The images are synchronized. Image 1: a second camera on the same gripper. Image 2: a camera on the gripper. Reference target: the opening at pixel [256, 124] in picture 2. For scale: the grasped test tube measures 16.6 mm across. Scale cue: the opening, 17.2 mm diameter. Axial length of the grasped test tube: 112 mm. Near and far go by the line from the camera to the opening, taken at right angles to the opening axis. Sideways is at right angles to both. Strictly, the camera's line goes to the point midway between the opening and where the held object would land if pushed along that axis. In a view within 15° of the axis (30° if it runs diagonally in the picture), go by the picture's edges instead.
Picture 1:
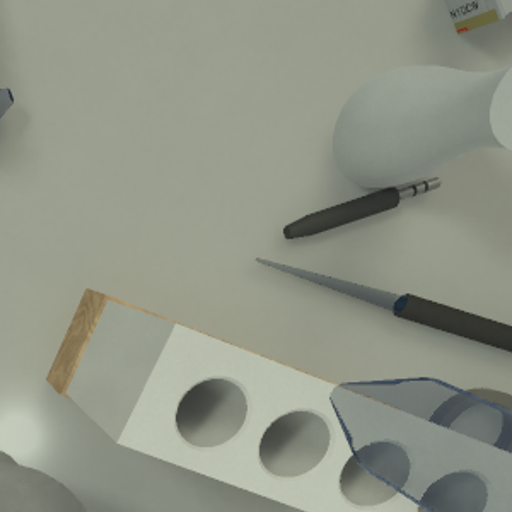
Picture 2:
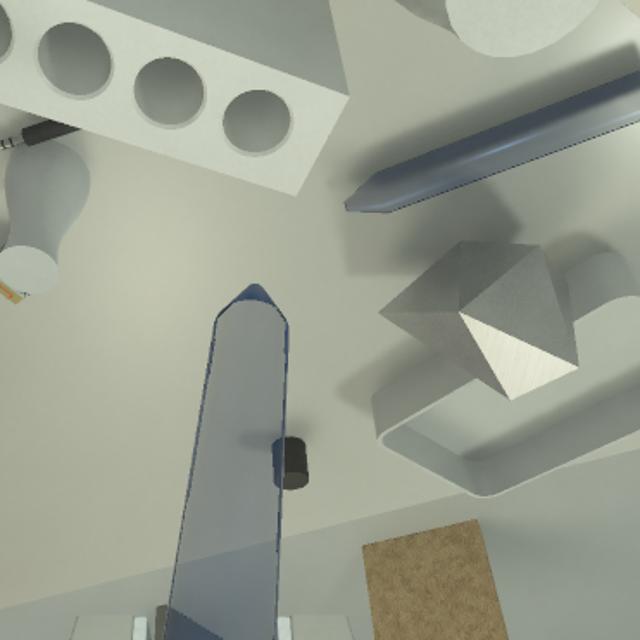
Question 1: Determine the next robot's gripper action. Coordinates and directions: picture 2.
Tilt the grasped test tube's back end 5 deg right and 8 deg to the far side, pivoting on its tip. Shift the grasped test tube 2.7 mm right and 14.9 mm to the near side. Then guide it straight in.
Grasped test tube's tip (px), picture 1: [341, 394]
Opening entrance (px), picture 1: [212, 414]
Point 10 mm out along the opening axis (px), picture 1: [231, 425]
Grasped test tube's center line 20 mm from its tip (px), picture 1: [429, 441]
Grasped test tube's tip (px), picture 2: [255, 290]
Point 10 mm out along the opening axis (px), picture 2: [258, 146]
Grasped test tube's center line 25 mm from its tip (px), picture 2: [248, 361]
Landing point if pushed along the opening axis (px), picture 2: [249, 175]
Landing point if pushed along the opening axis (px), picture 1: [228, 351]
